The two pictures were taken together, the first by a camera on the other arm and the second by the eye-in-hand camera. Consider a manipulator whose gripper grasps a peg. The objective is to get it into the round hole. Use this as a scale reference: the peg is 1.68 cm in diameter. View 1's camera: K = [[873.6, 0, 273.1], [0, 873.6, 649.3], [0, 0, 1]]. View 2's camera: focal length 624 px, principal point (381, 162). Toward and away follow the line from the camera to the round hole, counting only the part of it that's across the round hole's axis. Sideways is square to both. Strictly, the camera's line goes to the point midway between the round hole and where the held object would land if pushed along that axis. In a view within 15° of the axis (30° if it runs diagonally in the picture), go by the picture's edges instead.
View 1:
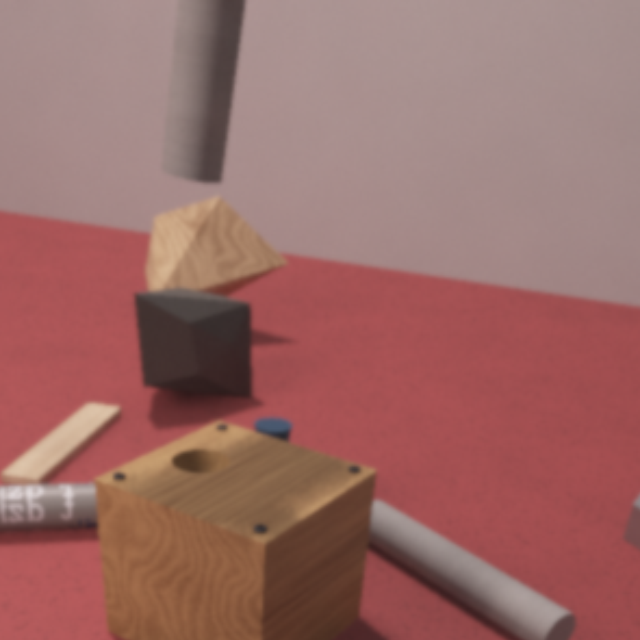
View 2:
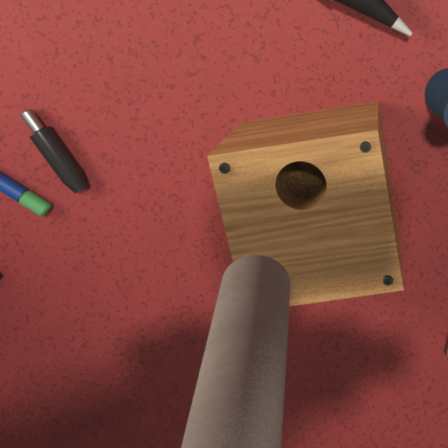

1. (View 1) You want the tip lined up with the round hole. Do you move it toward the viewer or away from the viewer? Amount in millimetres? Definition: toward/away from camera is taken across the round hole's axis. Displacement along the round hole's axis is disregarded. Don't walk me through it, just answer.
Toward, 0.9 mm
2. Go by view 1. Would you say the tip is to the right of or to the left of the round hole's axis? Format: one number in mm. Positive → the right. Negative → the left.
-1.7
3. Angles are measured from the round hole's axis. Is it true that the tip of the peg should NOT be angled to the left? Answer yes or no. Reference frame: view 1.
yes
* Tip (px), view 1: (191, 175)
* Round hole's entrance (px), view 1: (200, 460)
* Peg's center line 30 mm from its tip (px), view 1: (206, 46)
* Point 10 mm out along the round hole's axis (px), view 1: (200, 432)
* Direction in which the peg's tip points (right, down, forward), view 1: [-0.18, 0.80, 0.57]
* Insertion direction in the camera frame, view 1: [-0.04, 0.81, 0.59]
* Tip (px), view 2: (256, 284)
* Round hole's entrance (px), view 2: (301, 185)
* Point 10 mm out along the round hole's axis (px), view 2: (297, 194)
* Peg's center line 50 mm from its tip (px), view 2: (233, 442)
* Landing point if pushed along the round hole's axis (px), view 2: (299, 181)
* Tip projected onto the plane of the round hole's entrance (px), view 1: (195, 459)
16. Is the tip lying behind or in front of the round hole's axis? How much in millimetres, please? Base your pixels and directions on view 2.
In front, 1.4 mm
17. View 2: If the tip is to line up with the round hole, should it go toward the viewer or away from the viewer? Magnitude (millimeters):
Away, 1.4 mm
